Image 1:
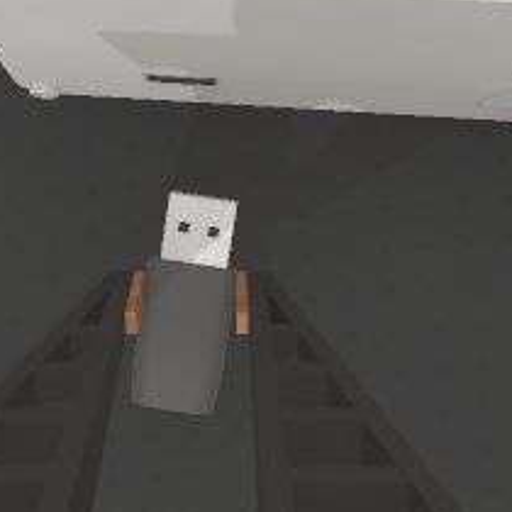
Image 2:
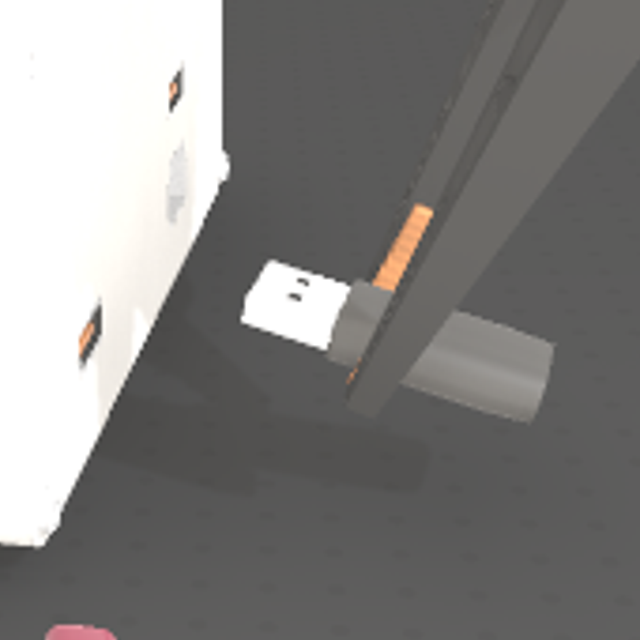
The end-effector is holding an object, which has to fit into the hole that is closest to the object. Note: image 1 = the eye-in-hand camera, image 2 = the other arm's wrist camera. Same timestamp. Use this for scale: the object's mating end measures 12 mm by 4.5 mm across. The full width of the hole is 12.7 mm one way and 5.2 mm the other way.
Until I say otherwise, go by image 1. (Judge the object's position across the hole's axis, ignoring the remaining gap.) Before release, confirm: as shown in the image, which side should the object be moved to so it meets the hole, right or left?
Left
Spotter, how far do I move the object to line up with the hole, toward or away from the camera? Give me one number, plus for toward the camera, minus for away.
-6 mm
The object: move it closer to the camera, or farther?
Farther
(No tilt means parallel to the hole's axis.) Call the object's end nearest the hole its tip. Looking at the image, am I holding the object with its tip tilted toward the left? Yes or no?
No
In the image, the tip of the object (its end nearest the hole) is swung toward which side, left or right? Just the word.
right
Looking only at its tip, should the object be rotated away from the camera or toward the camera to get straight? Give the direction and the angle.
Away from the camera, 14°
